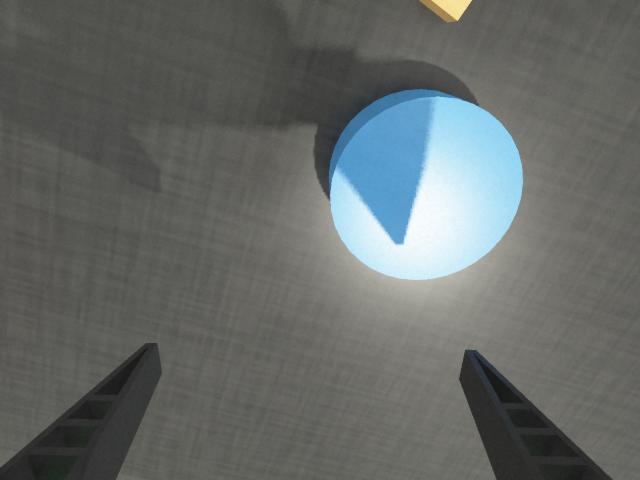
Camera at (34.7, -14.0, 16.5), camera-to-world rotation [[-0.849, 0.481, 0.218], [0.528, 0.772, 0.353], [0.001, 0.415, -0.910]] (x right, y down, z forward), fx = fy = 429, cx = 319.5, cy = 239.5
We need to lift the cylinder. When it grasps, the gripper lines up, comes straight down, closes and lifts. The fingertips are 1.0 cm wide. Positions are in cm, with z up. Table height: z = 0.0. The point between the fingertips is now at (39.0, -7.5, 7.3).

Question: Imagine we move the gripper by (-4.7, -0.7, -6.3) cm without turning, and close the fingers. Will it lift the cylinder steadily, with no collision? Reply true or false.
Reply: true
